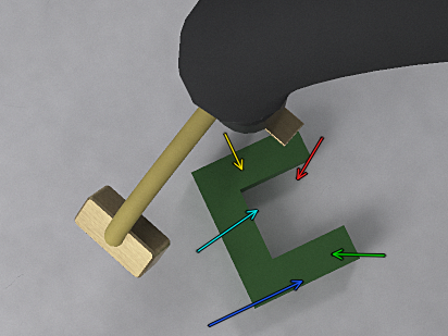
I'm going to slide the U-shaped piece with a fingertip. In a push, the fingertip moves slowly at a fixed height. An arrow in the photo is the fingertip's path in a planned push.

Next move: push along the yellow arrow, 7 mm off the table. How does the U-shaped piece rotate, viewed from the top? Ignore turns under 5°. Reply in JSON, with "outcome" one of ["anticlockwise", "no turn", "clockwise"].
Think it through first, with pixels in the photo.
The push goes from [225, 133] to [241, 169].
In the photo, it goes mostly down.
The center of mass is at [266, 220].
The push's line passes through the center of mass.
Pushing down, through the center of mass, slides it with almost no turn.
Answer: {"outcome": "no turn"}
